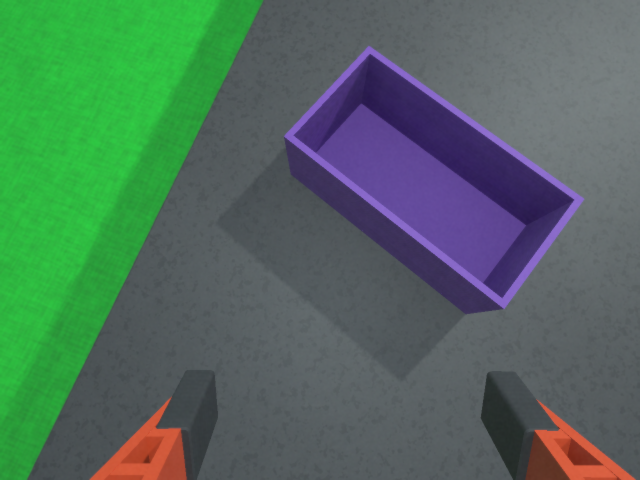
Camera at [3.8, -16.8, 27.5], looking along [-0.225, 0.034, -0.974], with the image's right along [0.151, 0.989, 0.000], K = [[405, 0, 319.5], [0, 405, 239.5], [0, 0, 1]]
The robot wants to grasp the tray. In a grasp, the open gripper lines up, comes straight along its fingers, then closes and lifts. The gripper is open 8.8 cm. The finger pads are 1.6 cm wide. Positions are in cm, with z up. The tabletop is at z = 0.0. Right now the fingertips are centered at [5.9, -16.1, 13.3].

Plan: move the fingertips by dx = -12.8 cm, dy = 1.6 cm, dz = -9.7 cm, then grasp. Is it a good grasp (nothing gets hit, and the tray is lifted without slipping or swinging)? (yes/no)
yes

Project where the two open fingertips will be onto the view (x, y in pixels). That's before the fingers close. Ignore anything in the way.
[260, 157] and [398, 158]

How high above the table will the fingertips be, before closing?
3.6 cm

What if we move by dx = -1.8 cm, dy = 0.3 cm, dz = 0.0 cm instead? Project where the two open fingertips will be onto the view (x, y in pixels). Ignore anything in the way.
[219, 337] and [477, 338]

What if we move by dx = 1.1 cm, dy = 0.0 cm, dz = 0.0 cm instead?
[220, 430] and [491, 432]

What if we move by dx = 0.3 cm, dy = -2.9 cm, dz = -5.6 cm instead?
[185, 393] and [376, 394]
